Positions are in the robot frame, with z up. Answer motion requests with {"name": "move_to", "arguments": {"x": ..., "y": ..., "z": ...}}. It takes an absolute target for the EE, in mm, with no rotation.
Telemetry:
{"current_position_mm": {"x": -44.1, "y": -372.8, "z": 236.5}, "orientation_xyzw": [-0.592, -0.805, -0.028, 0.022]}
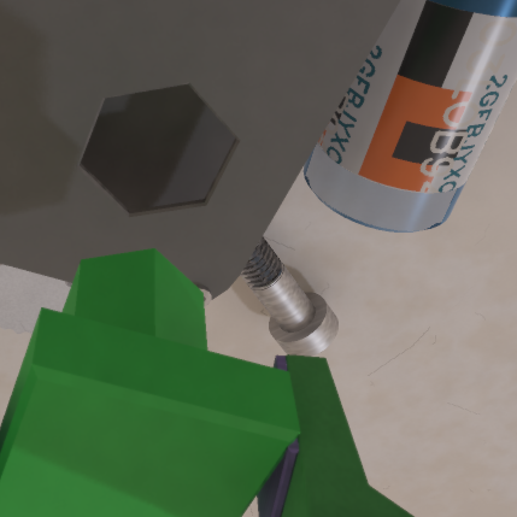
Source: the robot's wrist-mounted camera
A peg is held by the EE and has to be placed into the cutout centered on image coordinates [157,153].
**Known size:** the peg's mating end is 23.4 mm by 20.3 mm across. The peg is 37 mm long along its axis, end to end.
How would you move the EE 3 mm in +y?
{"name": "move_to", "arguments": {"x": -44.1, "y": -369.8, "z": 236.5}}
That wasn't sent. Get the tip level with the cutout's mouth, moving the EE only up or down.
{"name": "move_to", "arguments": {"x": -44.1, "y": -372.8, "z": 216.7}}
